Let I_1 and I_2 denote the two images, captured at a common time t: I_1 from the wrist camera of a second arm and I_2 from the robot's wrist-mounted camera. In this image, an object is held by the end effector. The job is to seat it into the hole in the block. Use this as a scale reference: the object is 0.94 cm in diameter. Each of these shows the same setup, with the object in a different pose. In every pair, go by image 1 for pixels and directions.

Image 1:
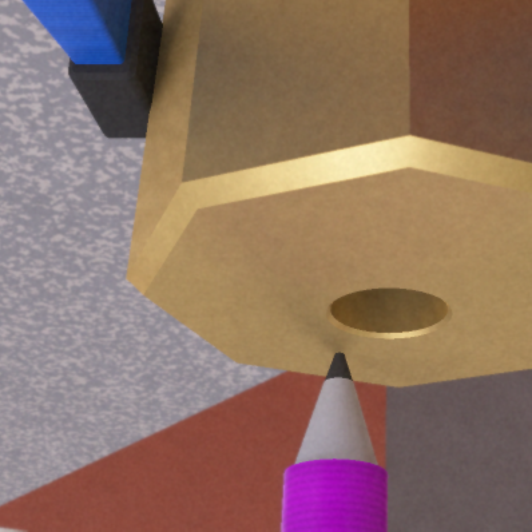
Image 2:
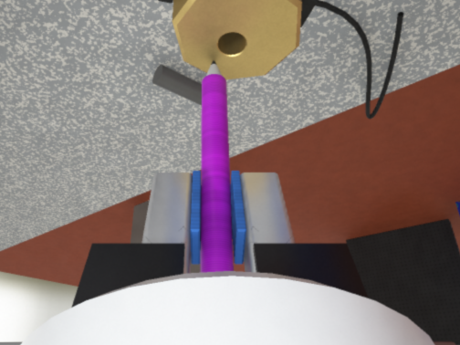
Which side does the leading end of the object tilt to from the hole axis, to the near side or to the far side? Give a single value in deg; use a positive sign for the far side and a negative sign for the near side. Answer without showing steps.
0
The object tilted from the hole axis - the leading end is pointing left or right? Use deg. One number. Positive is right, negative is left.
0
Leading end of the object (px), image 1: (339, 354)
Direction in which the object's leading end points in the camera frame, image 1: [0.00, -0.81, 0.58]
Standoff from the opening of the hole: 0.1 mm

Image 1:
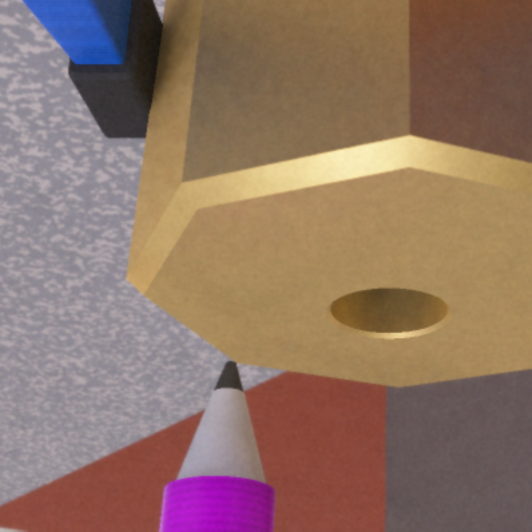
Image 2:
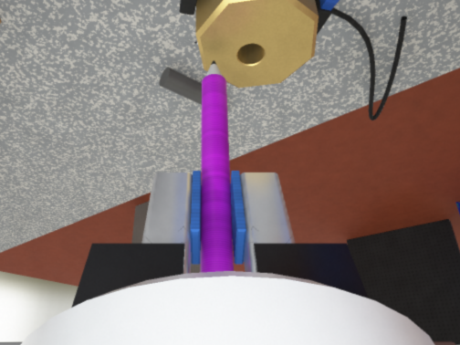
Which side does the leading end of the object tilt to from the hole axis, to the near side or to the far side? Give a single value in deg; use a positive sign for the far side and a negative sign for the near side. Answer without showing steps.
0
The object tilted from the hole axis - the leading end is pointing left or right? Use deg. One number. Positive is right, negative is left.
0
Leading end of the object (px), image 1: (231, 363)
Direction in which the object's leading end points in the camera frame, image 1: [0.00, -0.81, 0.58]
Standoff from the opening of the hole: 3.2 mm

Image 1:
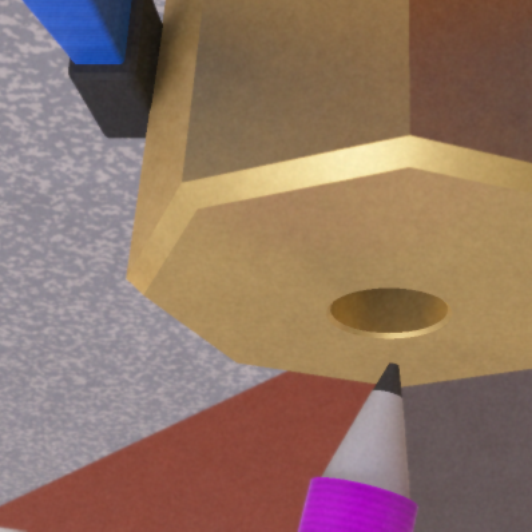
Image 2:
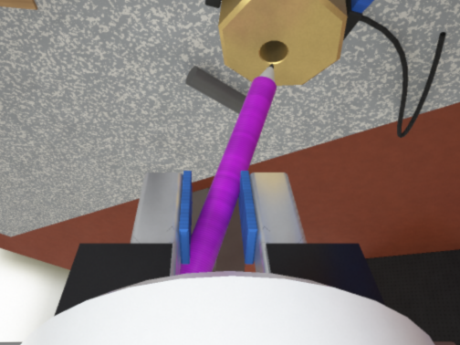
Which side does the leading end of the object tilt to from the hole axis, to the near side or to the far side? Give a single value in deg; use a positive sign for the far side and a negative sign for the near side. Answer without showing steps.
-5
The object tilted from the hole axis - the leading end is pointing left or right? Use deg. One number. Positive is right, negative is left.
+13
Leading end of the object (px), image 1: (394, 364)
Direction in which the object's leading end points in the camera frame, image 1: [0.22, -0.84, 0.50]
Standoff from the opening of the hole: 3.8 mm

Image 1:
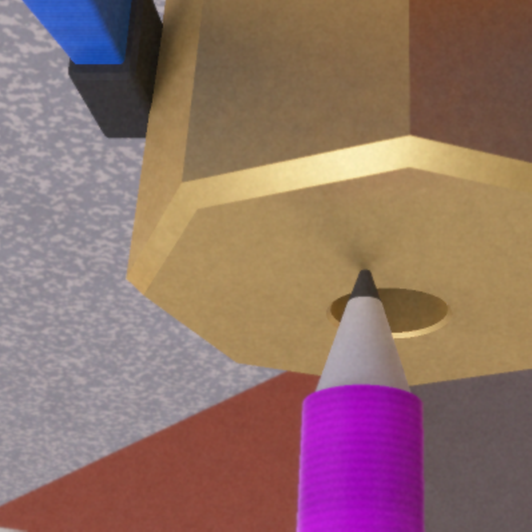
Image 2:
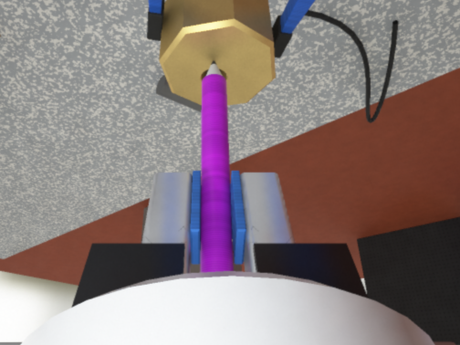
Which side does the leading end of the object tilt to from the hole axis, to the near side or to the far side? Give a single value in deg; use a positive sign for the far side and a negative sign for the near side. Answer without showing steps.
0
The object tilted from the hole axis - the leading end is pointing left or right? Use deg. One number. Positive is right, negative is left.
0
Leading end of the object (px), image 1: (365, 271)
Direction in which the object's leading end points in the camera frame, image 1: [0.00, -0.81, 0.58]
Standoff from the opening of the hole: 0.1 mm

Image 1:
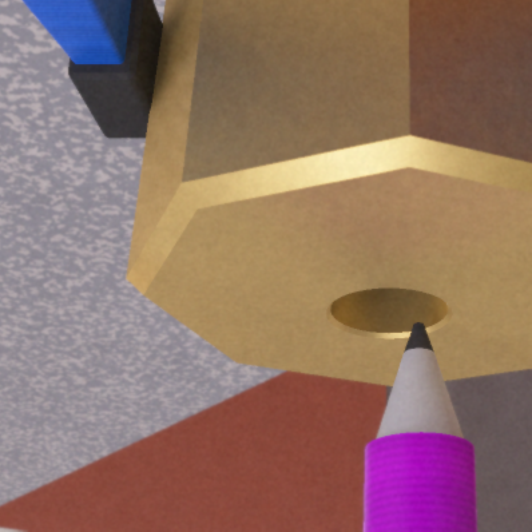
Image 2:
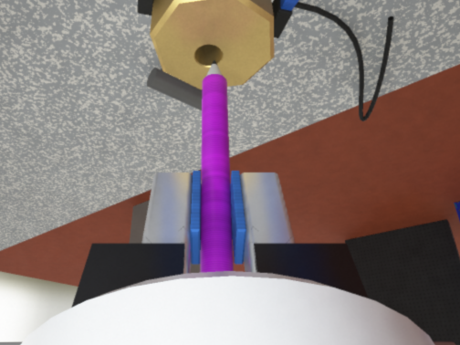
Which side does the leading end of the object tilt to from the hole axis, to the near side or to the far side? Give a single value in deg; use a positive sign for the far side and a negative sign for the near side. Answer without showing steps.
0
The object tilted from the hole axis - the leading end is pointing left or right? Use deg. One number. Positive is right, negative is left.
0
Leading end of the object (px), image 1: (418, 324)
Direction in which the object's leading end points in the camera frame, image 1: [0.00, -0.81, 0.58]
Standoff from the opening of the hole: 0.2 mm

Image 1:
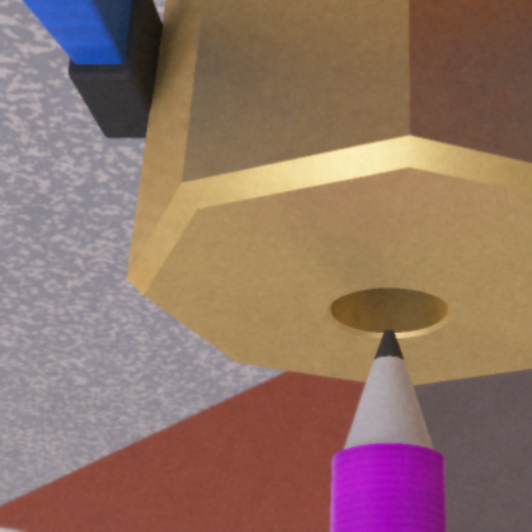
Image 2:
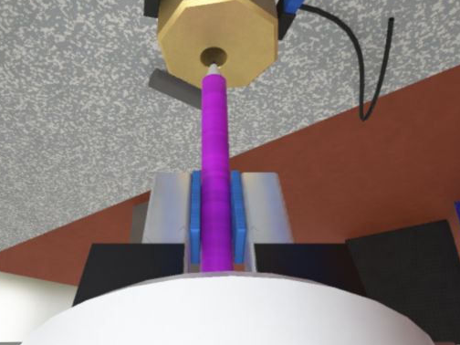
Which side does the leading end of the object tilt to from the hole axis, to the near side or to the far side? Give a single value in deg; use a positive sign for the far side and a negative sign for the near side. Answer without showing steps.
0
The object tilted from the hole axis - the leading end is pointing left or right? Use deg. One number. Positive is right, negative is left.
0
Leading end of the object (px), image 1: (389, 331)
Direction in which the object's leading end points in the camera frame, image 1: [0.00, -0.81, 0.58]
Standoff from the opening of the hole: 1.6 mm
